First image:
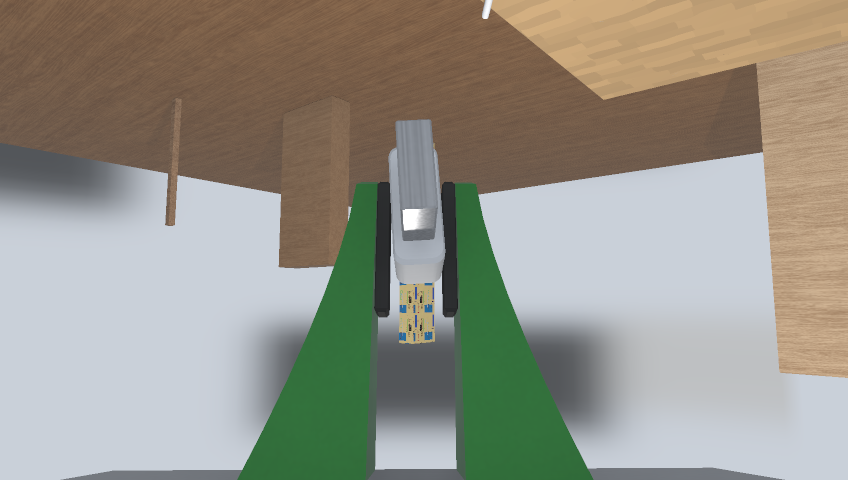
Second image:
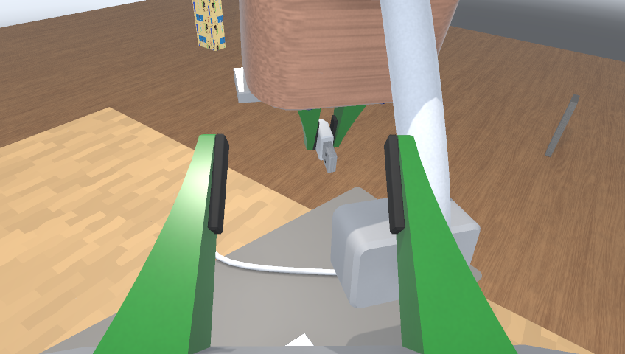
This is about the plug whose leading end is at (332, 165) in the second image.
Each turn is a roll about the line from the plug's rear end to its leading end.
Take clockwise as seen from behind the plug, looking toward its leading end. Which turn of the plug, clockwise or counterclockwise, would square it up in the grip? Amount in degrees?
Counterclockwise, 4 degrees
